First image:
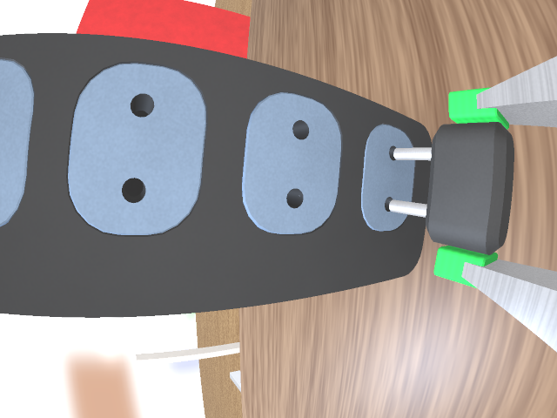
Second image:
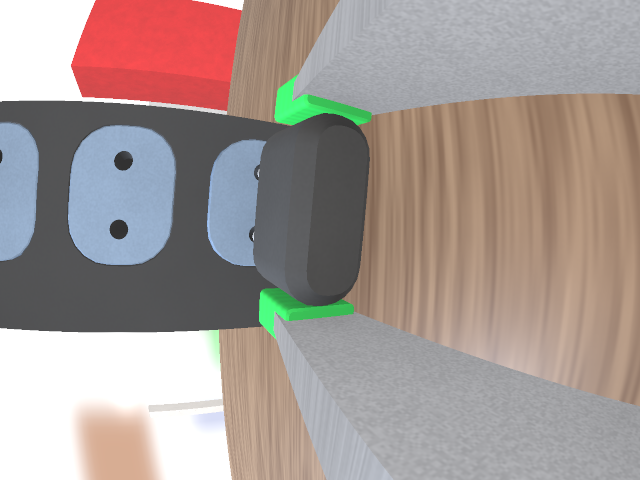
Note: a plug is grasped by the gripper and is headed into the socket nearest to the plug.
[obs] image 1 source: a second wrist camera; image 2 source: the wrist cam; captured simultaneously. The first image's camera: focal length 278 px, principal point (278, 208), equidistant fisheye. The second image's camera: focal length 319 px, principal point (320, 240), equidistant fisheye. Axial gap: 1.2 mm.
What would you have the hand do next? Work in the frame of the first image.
It's lined up and straight, so push it straight in.
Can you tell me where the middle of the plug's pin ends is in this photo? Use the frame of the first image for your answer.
(394, 179)
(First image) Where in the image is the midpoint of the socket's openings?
(391, 178)
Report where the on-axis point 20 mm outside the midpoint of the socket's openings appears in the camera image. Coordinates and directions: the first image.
(438, 182)
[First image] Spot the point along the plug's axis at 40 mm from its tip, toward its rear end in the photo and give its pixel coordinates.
(499, 188)
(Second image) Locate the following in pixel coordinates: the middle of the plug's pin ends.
(261, 204)
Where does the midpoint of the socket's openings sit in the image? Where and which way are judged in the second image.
(259, 203)
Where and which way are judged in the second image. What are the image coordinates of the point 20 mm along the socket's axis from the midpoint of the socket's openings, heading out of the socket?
(285, 205)
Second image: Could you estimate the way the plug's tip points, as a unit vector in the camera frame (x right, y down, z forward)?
[-0.49, -0.13, 0.86]
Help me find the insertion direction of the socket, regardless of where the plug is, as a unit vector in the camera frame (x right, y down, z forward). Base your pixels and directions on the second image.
[-0.49, -0.13, 0.86]
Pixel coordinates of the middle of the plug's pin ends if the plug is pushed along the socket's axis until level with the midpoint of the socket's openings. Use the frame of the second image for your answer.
(259, 204)
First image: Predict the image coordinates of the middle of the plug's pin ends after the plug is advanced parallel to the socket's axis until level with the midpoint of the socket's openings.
(391, 179)
